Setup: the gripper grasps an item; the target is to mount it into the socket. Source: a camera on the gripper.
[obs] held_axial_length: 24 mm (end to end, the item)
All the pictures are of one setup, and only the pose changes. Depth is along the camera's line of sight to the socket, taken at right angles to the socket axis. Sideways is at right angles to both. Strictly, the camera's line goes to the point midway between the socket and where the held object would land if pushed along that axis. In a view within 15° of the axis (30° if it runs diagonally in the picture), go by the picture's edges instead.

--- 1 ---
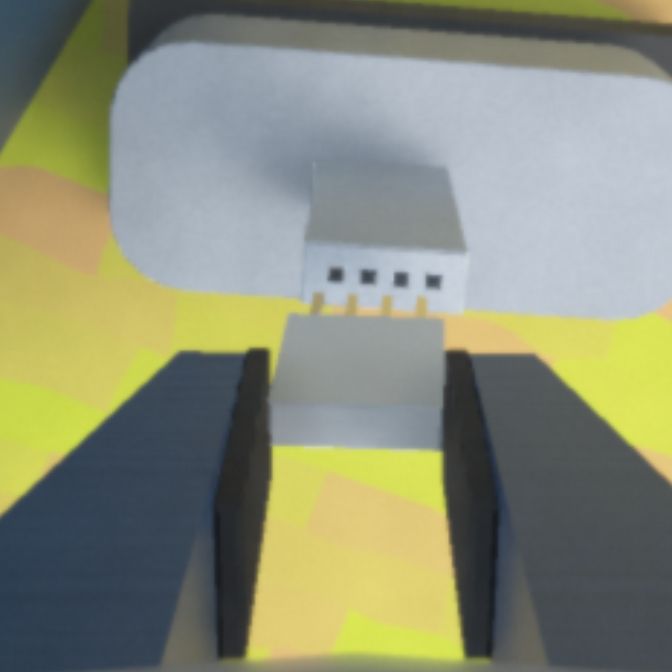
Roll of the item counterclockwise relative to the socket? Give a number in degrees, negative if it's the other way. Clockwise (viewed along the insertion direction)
3.7
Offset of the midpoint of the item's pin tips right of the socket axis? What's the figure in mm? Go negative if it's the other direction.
-1.5
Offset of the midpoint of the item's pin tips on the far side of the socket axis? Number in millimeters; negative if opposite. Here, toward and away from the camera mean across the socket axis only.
-0.2
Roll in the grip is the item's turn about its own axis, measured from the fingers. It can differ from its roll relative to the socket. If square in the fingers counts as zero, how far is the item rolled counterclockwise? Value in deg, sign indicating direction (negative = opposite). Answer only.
0.2
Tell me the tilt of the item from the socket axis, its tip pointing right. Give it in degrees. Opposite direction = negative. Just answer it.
3.6
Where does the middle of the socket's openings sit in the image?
[384, 278]
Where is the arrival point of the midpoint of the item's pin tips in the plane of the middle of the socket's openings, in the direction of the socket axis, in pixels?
[370, 277]
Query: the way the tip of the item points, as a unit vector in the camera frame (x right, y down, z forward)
[0.04, -0.43, 0.90]
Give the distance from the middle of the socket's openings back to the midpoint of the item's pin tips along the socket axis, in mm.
6.8 mm

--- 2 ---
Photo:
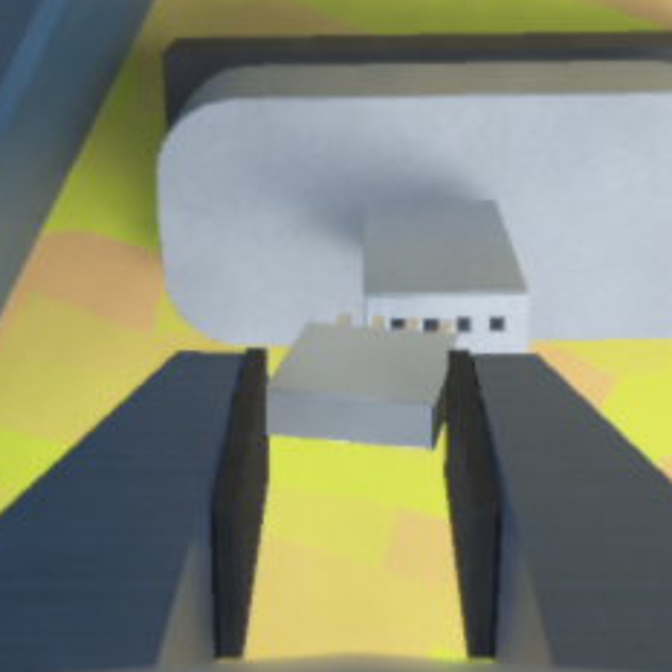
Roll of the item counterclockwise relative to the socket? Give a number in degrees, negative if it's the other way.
-1.6
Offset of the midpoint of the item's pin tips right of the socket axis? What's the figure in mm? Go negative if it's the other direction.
-5.2
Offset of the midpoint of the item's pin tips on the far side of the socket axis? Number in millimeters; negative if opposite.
-2.7
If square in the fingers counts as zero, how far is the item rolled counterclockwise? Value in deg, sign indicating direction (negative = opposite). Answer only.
0.0
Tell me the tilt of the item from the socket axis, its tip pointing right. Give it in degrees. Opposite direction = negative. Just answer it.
11.2
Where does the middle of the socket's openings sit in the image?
[447, 325]
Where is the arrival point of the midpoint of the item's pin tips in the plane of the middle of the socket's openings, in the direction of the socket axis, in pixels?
[395, 307]
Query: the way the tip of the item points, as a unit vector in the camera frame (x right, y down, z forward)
[0.17, -0.31, 0.93]
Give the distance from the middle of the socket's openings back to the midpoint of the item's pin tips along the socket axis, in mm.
4.0 mm

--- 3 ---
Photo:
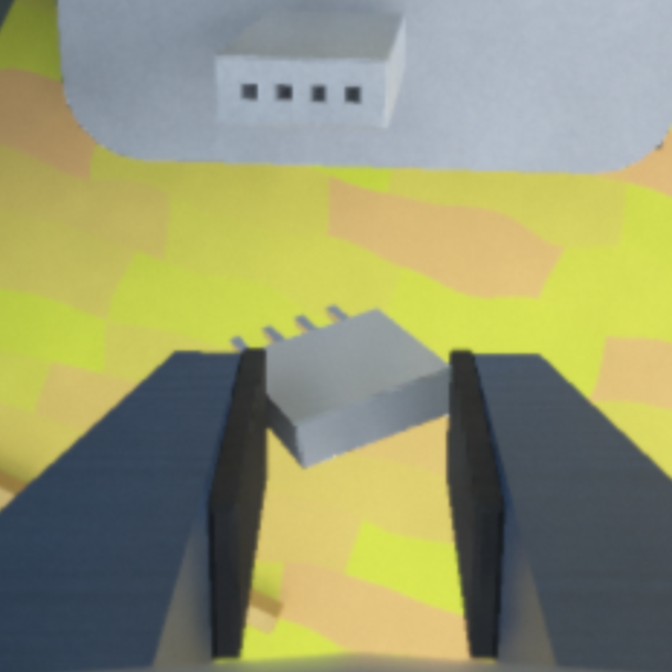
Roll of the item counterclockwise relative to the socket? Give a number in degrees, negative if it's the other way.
11.0
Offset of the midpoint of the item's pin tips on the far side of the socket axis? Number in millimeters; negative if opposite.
21.0
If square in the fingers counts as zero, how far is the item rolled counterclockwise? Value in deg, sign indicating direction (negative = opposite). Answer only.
11.0
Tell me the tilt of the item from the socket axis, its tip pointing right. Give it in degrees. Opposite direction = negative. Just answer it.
-24.7
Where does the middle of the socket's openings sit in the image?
[301, 93]
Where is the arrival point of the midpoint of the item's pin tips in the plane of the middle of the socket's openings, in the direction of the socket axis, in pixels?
[292, 303]
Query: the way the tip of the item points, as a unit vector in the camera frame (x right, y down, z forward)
[-0.41, -0.29, 0.86]
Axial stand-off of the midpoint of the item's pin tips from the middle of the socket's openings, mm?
Hard to tell when looking along the axis: roughly 1 to 16 mm. A look from the side would help.

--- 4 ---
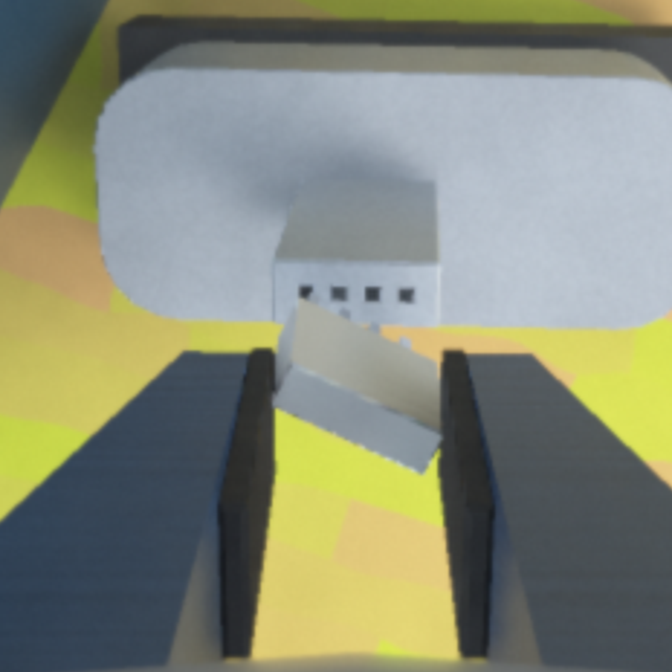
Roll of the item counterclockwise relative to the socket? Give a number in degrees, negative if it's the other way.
-26.4
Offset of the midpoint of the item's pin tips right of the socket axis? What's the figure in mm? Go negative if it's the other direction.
0.7
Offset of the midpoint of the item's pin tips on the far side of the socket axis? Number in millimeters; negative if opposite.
1.7
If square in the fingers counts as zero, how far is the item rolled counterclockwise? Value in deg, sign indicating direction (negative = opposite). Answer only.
-26.4
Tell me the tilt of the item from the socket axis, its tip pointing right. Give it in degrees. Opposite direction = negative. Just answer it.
-2.6
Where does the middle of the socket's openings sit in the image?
[355, 294]
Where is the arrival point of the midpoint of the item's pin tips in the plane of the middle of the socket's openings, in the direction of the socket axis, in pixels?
[360, 310]
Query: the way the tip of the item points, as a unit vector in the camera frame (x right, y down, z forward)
[-0.02, -0.32, 0.95]
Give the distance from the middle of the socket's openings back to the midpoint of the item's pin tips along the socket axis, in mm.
3.1 mm

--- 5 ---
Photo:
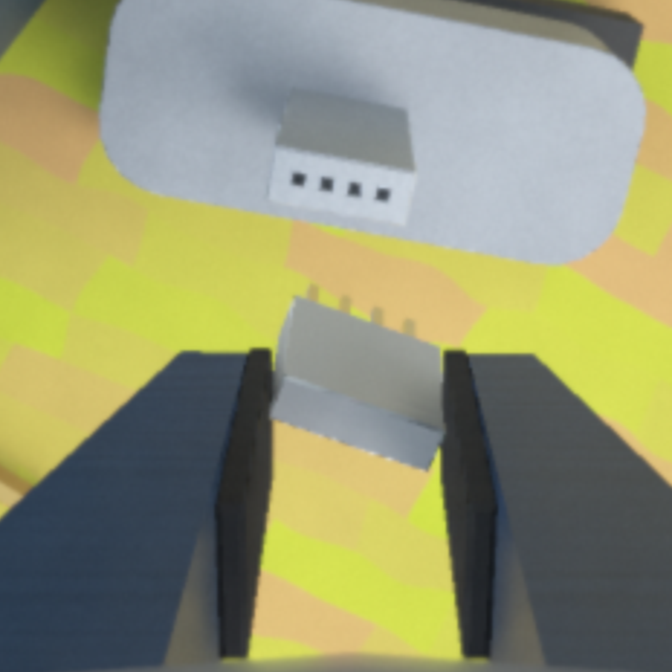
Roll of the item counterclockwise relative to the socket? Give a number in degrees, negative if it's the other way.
-10.7
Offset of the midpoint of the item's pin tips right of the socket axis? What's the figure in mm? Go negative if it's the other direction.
2.7
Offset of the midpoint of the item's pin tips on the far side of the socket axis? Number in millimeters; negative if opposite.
4.4
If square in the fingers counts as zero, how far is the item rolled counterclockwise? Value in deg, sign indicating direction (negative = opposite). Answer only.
-20.9
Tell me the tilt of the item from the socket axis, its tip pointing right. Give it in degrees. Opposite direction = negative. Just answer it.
0.5
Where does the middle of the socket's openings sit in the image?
[340, 187]
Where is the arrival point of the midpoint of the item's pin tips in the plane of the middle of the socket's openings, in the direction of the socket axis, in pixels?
[361, 222]
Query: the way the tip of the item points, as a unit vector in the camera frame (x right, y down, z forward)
[-0.01, -0.40, 0.92]
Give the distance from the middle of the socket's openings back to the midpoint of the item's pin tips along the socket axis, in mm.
29.3 mm

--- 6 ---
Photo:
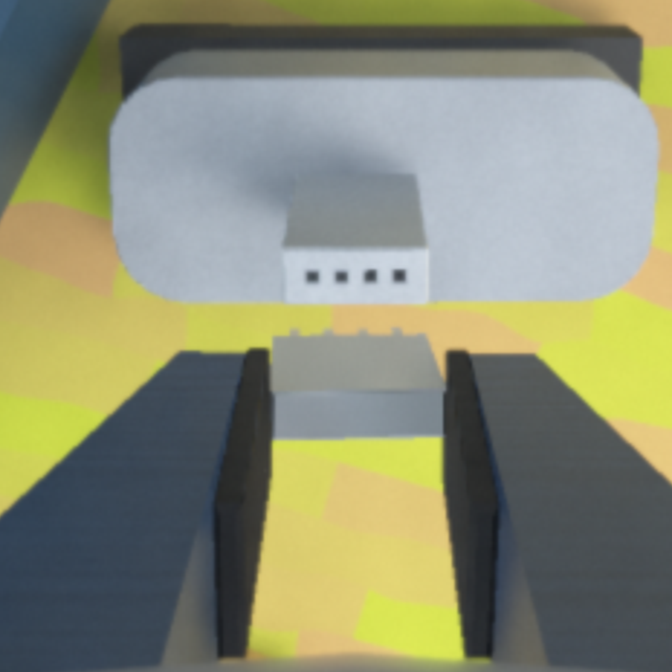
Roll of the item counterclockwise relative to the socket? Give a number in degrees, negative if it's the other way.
-0.7
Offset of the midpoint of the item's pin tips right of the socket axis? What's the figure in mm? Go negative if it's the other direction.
-1.0
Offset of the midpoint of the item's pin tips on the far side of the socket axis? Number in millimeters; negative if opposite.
-1.7
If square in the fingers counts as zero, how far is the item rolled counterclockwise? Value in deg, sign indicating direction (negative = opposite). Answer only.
0.1
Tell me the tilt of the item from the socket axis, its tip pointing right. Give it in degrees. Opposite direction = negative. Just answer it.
-3.5
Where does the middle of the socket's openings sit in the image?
[355, 276]
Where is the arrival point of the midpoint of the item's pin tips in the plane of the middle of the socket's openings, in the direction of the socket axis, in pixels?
[347, 263]
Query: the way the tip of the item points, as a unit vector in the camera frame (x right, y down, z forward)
[-0.09, -0.24, 0.97]
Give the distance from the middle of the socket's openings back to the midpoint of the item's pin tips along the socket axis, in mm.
23.1 mm

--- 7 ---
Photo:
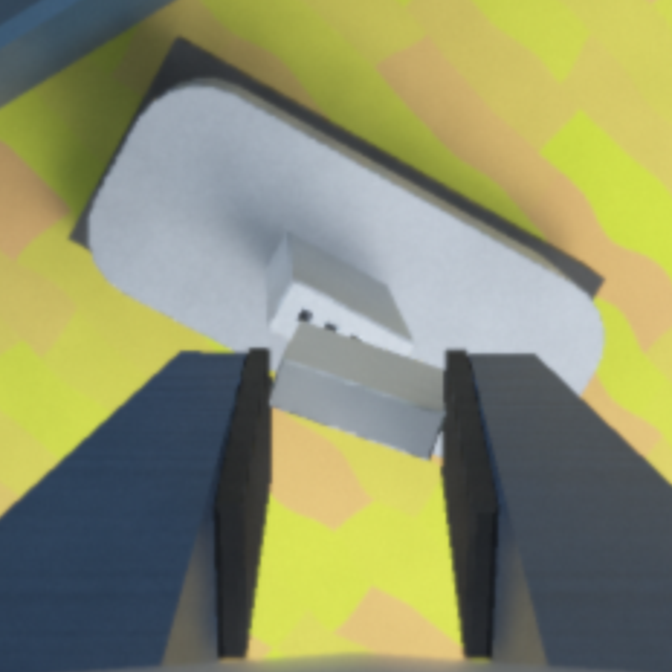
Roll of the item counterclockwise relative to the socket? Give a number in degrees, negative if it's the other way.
10.5
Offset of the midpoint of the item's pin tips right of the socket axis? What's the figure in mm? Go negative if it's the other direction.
1.4
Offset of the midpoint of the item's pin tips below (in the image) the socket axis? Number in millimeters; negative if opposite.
-5.2
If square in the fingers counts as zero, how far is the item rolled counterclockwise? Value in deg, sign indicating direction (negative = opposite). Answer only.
-18.4
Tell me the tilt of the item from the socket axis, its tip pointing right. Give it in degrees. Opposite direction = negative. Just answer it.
7.6
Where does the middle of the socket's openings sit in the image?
[341, 336]
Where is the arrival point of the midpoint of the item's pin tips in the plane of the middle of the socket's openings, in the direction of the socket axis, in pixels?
[352, 295]
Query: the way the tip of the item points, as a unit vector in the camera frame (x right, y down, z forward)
[0.03, -0.16, 0.99]
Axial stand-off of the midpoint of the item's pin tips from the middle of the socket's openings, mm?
Hard to tell when looking along the axis: roughly 21 to 38 mm. A look from the side would help.
